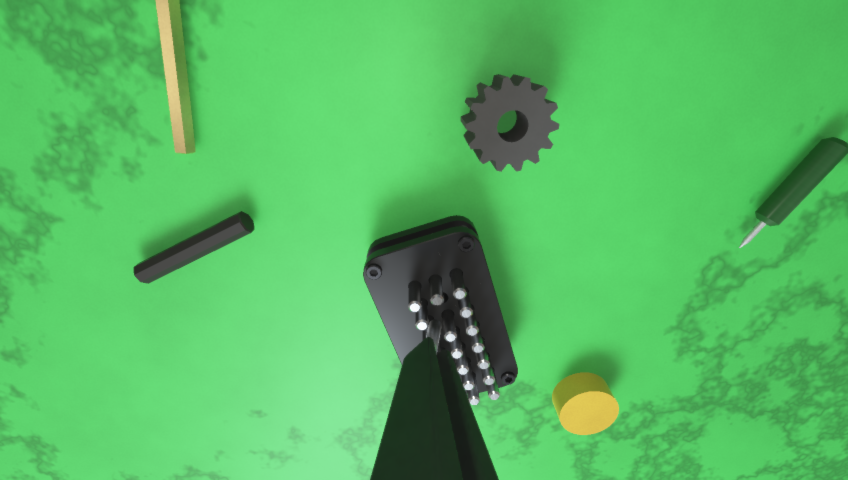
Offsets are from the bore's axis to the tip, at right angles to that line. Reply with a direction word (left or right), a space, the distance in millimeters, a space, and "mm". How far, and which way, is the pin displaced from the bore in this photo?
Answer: left 3.5 mm
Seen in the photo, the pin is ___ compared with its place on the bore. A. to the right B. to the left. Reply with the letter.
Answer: B
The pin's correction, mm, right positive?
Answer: 3.5 mm
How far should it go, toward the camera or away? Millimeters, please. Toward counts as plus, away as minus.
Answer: +2.8 mm
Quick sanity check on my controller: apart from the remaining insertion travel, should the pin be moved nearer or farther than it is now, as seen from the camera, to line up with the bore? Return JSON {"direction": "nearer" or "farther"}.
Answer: {"direction": "nearer"}
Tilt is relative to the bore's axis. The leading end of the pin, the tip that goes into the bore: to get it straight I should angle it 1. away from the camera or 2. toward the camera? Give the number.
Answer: 2
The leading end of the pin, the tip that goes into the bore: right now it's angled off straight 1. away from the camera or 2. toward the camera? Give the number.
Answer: 1
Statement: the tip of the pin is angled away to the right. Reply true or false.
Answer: true
